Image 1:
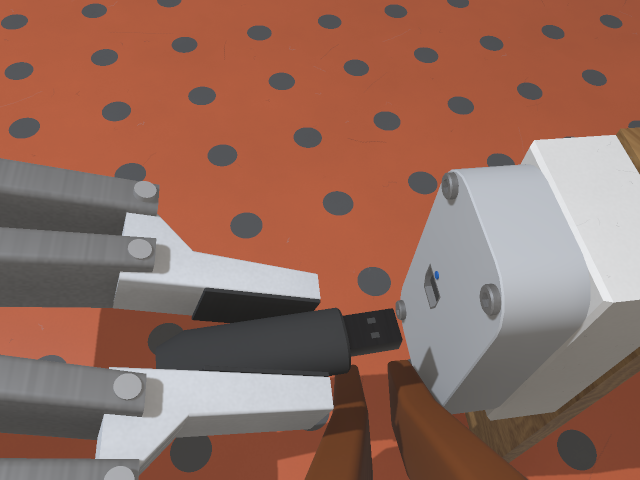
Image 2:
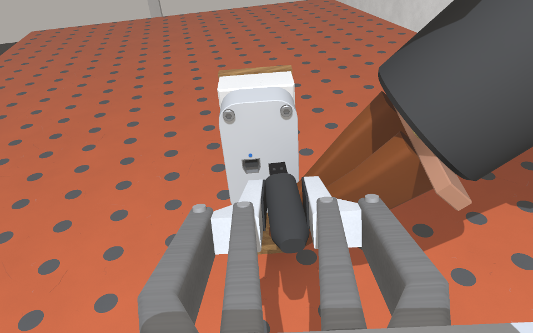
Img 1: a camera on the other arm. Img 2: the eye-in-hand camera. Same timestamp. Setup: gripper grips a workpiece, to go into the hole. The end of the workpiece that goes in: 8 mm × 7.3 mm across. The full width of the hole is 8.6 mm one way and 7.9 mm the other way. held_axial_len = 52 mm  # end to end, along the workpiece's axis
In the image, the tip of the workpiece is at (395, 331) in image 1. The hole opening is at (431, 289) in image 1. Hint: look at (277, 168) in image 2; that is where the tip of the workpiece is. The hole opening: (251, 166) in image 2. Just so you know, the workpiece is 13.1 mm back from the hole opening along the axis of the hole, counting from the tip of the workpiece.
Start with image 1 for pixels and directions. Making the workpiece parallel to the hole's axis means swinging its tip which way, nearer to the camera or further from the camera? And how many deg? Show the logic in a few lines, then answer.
If it were straight, the workpiece would be seen about 76° from end-on
It's seen about 75° from end-on
Its rear end leans 76 - 75 = 1° nearer to the camera, so its tip points further from the camera
=> nearer, 1°
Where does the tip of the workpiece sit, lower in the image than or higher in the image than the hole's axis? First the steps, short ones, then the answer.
Tip at (395, 331), hole at (431, 289)
Gap along the axis ≈ 13.1 mm
Pushed straight in, it lands at (451, 325)
Its miss has a component of 37.9 px toward the bottom of the picture
Scale that way ≈ 4.23 px/mm
Offset = 37.9 / 4.23 = 9.0 mm
=> lower
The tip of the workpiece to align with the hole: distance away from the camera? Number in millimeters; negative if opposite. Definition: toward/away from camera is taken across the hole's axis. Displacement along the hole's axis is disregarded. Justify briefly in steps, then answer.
Image 1: tip at (395, 331), hole at (431, 289)
Image 2: tip at (277, 168), hole at (251, 166)
Let g be the gap along the axis, d the offset away from image 1's camera, and s the offset downward in image 1
s ≈ 8.9 mm
In image 1 it looks 9.0 mm out along the axis: 0.95 g + 0.32 d - 0.01 s = 9.0
In image 2 it looks 1.4 mm out along the axis: 0.54 g + 0.78 d + 0.31 s = 1.4
Solving: g = 13.2 mm, d = -10.9 mm
=> +10.9
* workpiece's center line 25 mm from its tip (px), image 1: (285, 348)
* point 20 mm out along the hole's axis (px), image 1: (352, 296)
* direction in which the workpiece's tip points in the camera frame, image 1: [0.98, -0.13, 0.16]
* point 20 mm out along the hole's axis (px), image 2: (251, 188)
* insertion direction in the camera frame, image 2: [-0.04, -0.54, 0.84]
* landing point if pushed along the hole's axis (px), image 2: (275, 154)
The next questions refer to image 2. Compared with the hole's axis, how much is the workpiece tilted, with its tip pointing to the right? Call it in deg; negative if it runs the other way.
-3
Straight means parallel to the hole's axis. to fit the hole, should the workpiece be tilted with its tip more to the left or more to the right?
right
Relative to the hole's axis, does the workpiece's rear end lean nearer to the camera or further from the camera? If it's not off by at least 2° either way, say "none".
none
